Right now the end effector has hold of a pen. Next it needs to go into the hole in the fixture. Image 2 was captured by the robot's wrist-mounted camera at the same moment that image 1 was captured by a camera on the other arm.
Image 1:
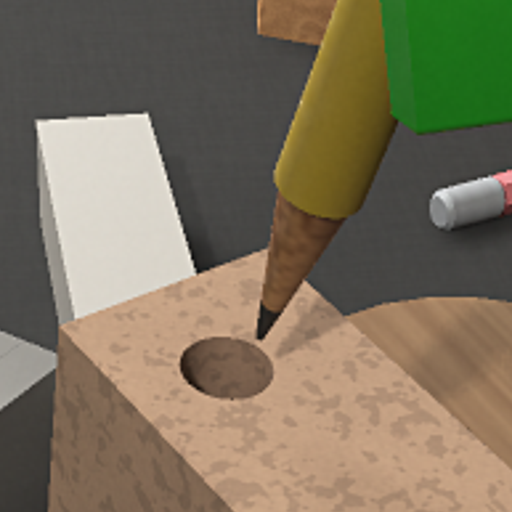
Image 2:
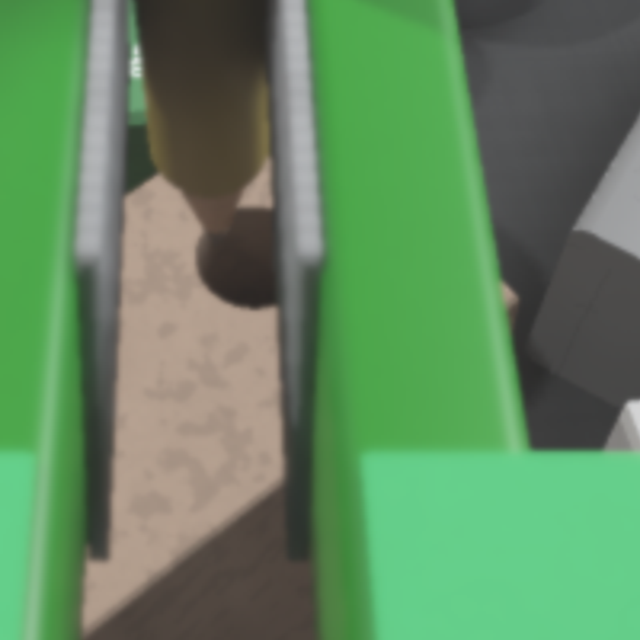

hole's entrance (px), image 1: (226,367)
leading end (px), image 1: (259,337)
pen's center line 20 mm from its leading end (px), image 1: (321,180)
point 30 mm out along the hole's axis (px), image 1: (265,121)
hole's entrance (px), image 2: (254,256)
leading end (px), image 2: (216,239)
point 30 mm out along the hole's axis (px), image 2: (262,50)
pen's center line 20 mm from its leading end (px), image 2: (209,138)
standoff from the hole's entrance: 7 mm
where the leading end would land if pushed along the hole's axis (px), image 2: (215,284)
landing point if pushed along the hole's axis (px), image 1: (250,390)

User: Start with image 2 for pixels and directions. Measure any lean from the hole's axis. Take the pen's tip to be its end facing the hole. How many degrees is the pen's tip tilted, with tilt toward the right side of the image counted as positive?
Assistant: 2°

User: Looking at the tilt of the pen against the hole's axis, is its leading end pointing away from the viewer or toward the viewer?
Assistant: away

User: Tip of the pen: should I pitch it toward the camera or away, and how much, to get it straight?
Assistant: Toward, 9°

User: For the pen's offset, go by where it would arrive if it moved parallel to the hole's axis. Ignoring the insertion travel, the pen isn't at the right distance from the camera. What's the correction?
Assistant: Move it farther from the camera.

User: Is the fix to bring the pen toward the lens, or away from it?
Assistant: Away from the lens, 3 mm.

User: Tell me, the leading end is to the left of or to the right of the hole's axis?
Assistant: left

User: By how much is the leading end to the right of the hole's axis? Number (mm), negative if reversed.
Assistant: -3

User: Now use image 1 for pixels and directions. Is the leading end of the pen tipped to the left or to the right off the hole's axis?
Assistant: left

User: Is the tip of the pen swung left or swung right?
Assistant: It's swung left.
